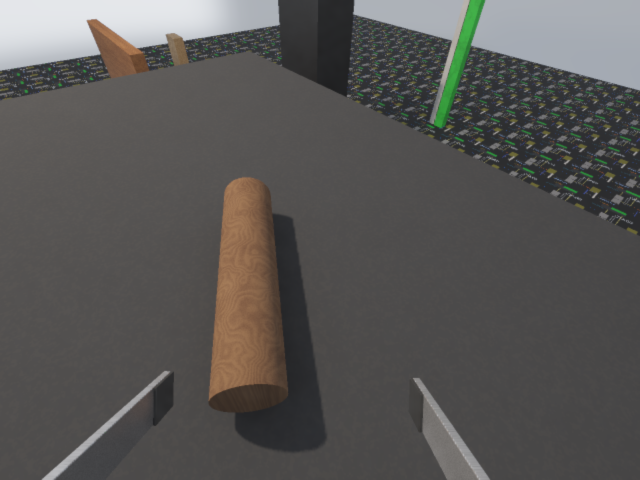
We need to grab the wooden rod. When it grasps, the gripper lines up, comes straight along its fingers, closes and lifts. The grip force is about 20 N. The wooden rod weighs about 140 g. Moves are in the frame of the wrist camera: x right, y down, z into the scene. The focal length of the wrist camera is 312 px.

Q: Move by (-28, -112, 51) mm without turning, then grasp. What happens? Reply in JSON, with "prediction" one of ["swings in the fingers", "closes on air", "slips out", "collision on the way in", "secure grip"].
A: {"prediction": "closes on air"}
